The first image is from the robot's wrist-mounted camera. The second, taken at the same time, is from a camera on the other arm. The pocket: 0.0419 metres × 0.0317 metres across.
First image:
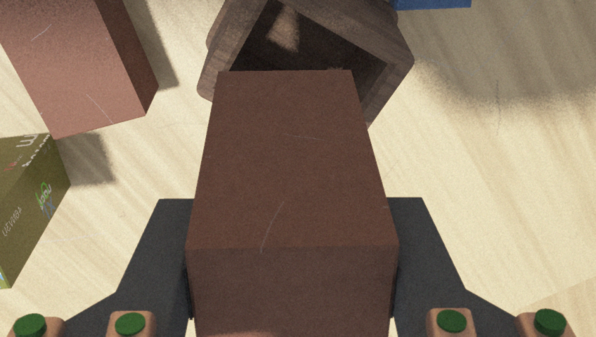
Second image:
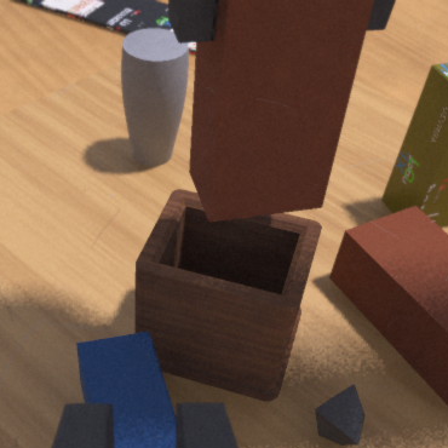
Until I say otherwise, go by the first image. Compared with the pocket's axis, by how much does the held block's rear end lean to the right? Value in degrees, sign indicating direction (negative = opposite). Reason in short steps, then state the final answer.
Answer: Leading end at [285, 112]
50 mm back along its center line: [289, 217]
If it were straight, that would be at [285, 211]
The difference has a component of 4.0 px to the right
At about 4.61 px/mm, that's 4.0 / 4.61 = 0.9 mm
Its rear end leans asin(0.9 / 50) = 1° that way, so its leading end points to the left
Final answer: 1
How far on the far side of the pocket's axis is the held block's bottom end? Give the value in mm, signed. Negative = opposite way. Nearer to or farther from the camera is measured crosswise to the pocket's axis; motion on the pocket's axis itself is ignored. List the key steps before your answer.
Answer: The first image: leading end at [285, 112], pocket at [304, 76]
The second image: leading end at [253, 191], pocket at [231, 243]
Let g be the gap along the axis, d the offset away from the first image's camera, and s the offset to the right in the first image
s ≈ -6.2 mm
In the first image it looks 9.8 mm out along the axis: 0.38 g + 0.93 d + 0.04 s = 9.8
In the second image it looks 17.4 mm out along the axis: 0.75 g + 0.6 d - 0.26 s = 17.4
Solving: g = 18.4 mm, d = 3.3 mm
Final answer: 3.3
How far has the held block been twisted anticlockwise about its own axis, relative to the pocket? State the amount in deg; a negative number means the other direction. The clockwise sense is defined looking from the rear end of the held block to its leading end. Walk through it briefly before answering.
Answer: Across its leading end, its midline runs from [223, 113] to [345, 111]
Matched to the pocket, that would run from [230, 84] to [336, 137]
So it's rolled about 30° anticlockwise
Final answer: 30
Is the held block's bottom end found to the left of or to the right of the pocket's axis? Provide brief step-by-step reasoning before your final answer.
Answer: Leading end at [285, 112], pocket at [304, 76]
Gap along the axis ≈ 18.0 mm
Pushed straight in, it lands at [285, 87]
Its miss has a component of 19.8 px to the left
Scale that way ≈ 3.2 px/mm
Offset = 19.8 / 3.2 = 6.2 mm
Final answer: Left
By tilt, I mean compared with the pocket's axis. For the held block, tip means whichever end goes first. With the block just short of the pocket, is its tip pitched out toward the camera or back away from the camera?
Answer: Out toward the camera
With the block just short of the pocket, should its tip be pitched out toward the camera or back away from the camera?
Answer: Back away from the camera
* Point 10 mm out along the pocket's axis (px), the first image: [305, 88]
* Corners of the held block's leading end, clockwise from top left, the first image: [220, 72], [347, 71], [344, 148], [226, 150]
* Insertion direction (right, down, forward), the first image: [-0.02, -0.51, 0.86]
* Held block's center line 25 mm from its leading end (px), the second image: [264, 119]
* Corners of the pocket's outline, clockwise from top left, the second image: [186, 201], [301, 229], [282, 290], [158, 258]
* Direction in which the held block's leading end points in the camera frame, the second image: [0.00, 0.63, 0.78]
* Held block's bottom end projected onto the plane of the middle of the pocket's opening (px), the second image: [245, 234]
